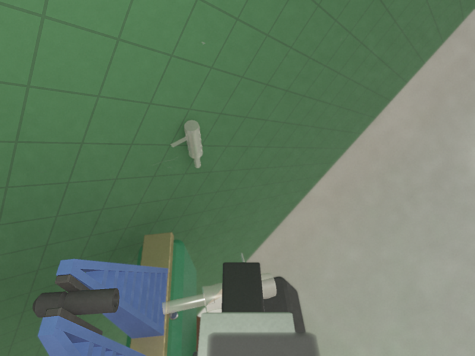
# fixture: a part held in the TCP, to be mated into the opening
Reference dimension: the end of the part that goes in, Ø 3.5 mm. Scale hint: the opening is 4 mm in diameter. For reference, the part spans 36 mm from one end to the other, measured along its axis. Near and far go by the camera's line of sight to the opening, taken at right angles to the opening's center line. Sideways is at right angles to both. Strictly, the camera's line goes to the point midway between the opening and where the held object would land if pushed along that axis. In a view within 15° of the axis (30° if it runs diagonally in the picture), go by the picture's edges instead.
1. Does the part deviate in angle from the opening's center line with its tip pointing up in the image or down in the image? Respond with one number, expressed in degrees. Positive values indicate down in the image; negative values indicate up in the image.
+8
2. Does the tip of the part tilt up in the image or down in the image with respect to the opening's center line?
Down
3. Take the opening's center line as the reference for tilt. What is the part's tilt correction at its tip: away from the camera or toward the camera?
The tip needs 7° away from the camera.
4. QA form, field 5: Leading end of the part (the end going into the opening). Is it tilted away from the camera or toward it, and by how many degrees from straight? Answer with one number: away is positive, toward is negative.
-7°
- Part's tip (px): (162, 308)
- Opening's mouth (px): (115, 300)
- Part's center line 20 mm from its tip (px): (225, 294)
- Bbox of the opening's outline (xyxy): [113, 293, 117, 307]
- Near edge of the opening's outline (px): (113, 300)
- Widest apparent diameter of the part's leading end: 12 px
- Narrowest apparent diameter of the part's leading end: 1 px
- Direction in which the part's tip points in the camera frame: [-0.97, 0.13, -0.22]
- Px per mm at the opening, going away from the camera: 1.0
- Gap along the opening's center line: 1.4 cm
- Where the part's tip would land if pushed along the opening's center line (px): (115, 311)
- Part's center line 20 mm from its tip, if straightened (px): (227, 304)
